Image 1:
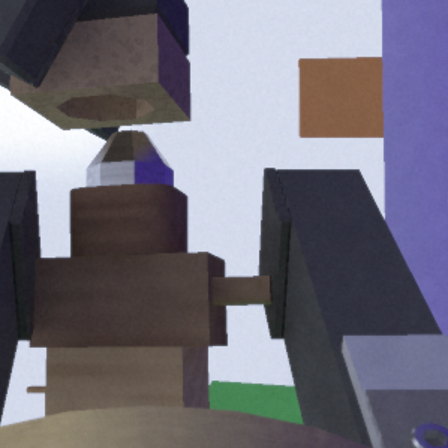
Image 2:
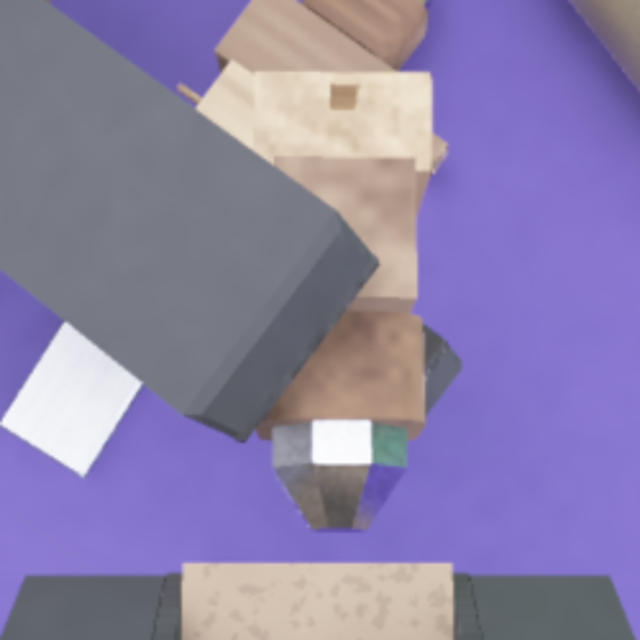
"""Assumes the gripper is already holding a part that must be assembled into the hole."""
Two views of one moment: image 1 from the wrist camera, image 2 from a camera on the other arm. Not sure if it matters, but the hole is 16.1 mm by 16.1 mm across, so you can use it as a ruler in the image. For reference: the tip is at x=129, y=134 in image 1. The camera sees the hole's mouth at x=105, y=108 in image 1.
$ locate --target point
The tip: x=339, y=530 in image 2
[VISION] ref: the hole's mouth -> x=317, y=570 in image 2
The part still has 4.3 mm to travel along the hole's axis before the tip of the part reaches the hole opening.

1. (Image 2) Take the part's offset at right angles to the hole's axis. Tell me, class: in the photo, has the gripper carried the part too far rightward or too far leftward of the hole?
It has carried it too far rightward.
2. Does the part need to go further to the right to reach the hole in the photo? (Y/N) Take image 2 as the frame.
N
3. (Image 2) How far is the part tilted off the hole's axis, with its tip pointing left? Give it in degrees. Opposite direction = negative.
0
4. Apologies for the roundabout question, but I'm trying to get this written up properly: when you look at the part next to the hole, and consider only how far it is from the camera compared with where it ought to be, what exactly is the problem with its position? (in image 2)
It's too far from the camera
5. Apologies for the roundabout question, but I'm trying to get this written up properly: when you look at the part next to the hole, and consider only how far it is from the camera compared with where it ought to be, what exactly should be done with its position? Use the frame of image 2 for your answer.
Move it closer to the camera
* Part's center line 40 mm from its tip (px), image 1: x=130, y=375
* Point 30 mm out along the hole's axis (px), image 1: x=104, y=284
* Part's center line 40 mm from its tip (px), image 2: x=338, y=163
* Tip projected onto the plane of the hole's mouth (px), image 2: x=339, y=571
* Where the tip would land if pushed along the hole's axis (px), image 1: x=129, y=110
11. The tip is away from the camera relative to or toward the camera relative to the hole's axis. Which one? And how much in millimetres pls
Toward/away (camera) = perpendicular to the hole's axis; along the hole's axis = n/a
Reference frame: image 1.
Away, 1 mm
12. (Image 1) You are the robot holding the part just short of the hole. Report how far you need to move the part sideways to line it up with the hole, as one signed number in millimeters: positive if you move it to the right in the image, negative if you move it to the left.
-4 mm
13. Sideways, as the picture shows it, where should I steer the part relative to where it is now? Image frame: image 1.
Further left
